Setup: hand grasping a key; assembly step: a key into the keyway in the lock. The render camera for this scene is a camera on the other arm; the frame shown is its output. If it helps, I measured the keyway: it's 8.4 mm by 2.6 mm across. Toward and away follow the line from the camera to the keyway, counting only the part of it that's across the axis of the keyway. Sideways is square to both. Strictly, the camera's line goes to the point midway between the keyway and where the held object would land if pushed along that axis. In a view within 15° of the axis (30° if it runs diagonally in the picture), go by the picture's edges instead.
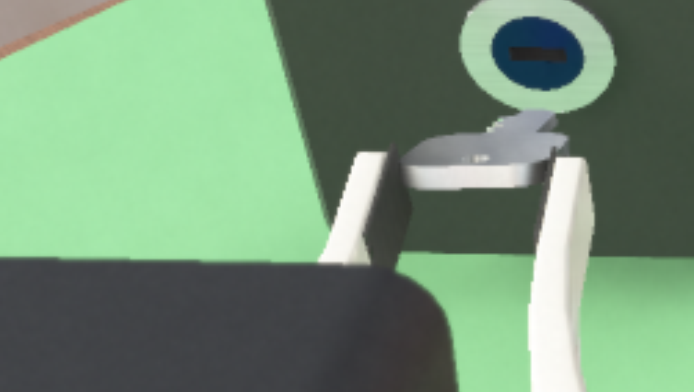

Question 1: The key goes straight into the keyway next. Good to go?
Not yet. Swing the key's back end 9° to the right and 25° further from the camera, pivoting on its tip. Twist it 3° clockwise, as seen from its back end. Shift the key 1.7 mm to the left and 6.0 mm nearer to the camera. Then push it straight in.
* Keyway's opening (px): (537, 54)
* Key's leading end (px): (534, 114)
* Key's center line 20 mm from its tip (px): (503, 143)
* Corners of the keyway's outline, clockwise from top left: (508, 46), (565, 48), (567, 61), (510, 60)
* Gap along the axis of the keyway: 6.9 mm
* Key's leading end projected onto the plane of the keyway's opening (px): (541, 87)
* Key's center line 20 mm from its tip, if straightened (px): (511, 203)
